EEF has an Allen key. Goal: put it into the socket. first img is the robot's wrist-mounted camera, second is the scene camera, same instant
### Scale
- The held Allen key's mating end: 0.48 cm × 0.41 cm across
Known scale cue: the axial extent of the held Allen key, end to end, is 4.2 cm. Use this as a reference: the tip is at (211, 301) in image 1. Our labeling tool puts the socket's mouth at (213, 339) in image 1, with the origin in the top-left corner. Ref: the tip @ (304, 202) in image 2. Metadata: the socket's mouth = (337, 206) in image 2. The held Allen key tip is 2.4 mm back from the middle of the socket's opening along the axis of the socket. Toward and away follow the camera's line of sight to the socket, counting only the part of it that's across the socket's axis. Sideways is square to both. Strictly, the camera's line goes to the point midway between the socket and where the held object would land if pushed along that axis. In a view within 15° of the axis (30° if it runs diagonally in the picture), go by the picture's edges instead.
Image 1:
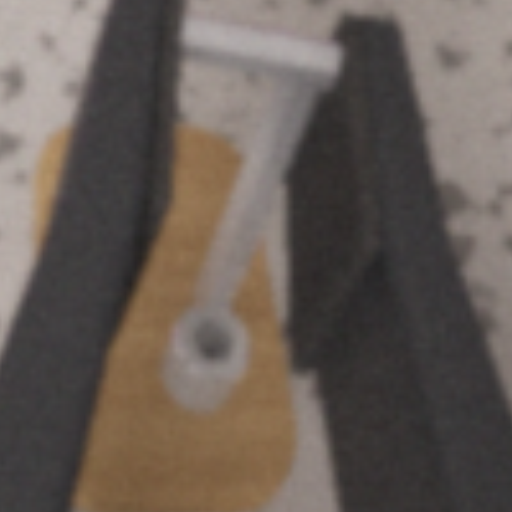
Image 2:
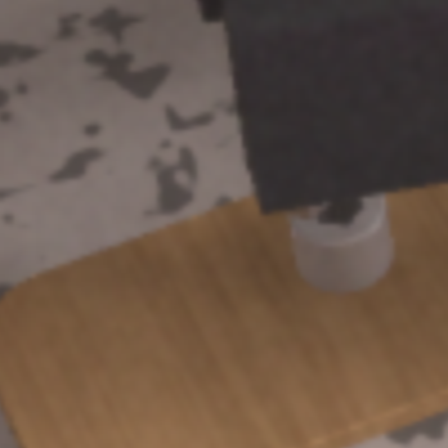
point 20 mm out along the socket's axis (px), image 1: (262, 234)
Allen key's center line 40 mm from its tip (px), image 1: (312, 54)
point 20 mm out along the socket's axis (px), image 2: (314, 47)
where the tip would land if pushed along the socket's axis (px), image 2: (307, 220)

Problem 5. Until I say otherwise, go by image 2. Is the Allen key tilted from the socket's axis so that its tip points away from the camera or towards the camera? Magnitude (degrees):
Can't tell exactly from this view: somewhere between 5° towards and 24° away. A closer look or another angle would help.
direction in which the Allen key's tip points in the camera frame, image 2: [0.09, 0.63, 0.77]
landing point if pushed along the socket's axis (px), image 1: (206, 313)
